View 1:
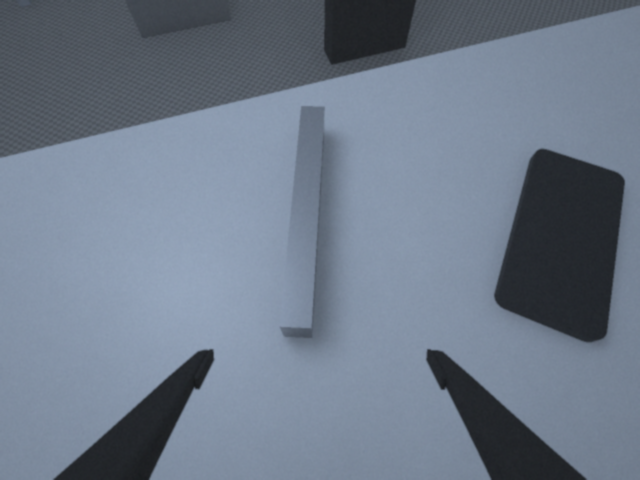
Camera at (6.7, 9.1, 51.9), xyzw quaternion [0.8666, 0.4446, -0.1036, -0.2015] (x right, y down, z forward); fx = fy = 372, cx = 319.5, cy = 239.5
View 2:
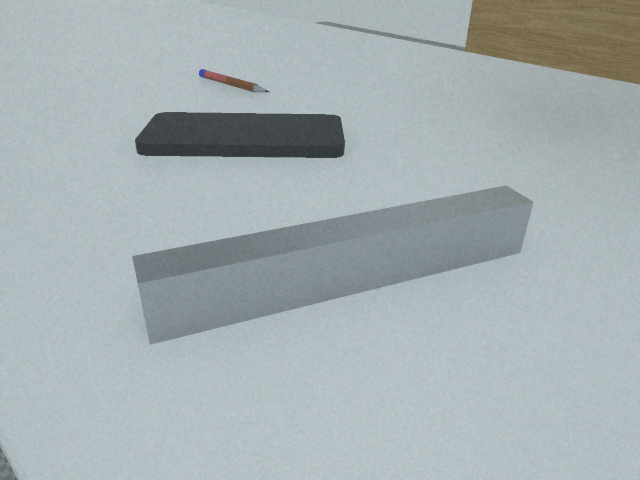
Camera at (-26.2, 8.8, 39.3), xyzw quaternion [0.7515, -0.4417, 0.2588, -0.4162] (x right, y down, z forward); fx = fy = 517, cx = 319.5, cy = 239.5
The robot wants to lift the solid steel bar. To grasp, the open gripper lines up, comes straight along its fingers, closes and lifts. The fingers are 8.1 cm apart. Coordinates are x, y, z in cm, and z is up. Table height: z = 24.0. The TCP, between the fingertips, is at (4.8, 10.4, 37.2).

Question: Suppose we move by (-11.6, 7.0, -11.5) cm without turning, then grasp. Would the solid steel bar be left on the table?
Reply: No.

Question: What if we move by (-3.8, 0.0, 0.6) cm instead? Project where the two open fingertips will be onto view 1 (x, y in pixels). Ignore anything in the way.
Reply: (165, 273) and (365, 273)

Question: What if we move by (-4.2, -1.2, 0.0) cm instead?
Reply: (139, 286) and (334, 286)

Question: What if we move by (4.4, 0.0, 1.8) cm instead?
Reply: (270, 470) and (545, 470)

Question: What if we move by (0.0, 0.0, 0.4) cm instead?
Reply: (211, 352) and (429, 352)
